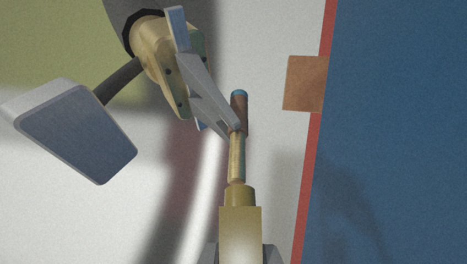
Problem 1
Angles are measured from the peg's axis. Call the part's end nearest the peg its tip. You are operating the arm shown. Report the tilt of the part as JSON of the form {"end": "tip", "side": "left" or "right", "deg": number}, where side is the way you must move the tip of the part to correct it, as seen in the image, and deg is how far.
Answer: {"end": "tip", "side": "right", "deg": 2}

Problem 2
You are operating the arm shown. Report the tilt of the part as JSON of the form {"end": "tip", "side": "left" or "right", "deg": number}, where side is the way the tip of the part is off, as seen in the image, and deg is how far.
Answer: {"end": "tip", "side": "left", "deg": 2}

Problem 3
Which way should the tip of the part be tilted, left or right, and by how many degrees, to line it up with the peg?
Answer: Right, 2 degrees

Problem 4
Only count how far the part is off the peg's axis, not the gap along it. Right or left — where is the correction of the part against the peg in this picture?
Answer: Left
